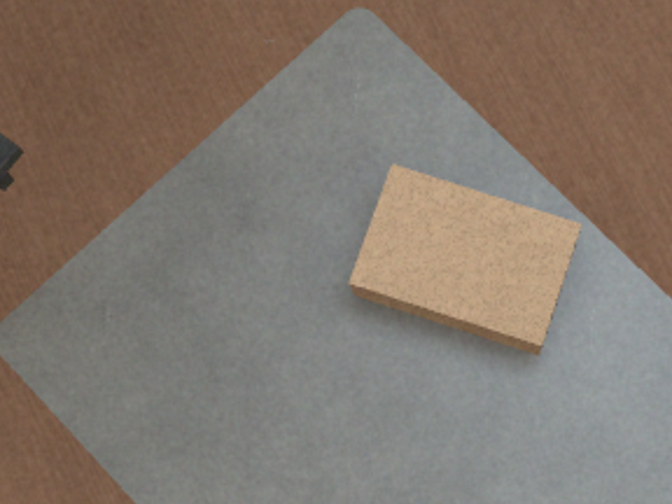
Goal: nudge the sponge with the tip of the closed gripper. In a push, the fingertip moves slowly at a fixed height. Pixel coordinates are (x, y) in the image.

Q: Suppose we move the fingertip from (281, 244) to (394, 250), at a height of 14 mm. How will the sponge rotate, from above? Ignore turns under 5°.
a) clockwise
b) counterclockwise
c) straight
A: c
